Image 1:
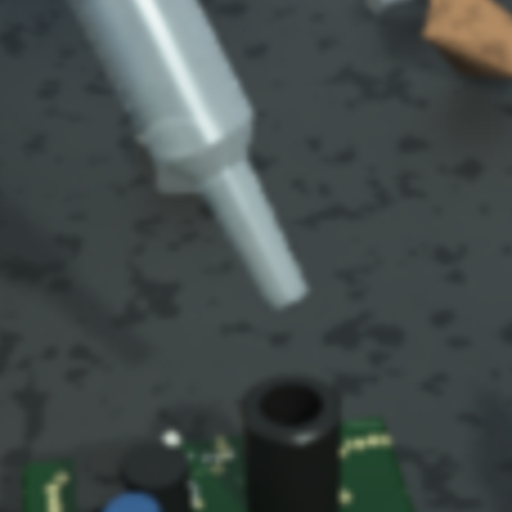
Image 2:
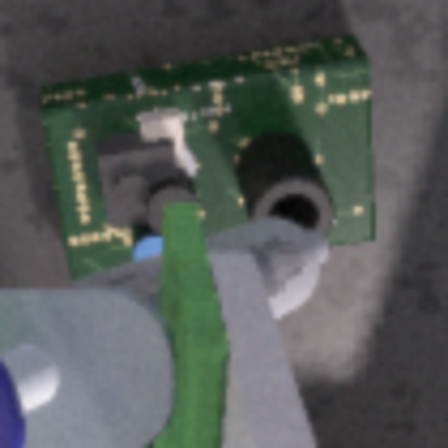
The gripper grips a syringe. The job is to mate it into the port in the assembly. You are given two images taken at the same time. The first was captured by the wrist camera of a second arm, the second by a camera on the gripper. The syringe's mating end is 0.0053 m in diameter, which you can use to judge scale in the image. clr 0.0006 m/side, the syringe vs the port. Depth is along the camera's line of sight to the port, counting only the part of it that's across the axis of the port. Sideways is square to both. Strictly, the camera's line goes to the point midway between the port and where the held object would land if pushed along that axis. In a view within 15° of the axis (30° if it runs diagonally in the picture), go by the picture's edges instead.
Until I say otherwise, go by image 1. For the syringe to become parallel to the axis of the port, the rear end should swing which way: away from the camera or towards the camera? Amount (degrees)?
towards, 21°
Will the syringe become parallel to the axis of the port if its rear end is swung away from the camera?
no
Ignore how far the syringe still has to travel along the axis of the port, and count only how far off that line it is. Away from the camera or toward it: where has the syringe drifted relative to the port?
Away from it
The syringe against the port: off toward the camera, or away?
away
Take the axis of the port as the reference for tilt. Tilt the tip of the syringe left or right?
Left
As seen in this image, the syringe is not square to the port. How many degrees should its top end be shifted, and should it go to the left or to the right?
25 degrees, to the right
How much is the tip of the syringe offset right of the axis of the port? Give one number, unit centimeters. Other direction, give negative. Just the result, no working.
-0.01
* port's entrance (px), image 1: [291, 404]
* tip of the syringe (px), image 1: [287, 298]
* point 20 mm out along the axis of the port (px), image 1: [286, 239]
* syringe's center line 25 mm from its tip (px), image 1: [160, 52]
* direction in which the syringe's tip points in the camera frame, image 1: [0.42, 0.82, 0.38]
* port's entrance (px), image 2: [293, 217]
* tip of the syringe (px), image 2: [311, 248]
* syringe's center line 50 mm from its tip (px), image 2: [163, 314]
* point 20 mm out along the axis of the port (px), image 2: [322, 299]
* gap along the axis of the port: 1.19 cm
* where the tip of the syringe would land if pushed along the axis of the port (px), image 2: [293, 202]
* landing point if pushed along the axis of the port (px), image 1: [290, 391]
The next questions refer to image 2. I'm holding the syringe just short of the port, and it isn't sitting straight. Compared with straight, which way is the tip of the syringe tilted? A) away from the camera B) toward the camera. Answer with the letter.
A
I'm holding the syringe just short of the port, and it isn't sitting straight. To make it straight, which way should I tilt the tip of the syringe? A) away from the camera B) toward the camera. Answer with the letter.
B
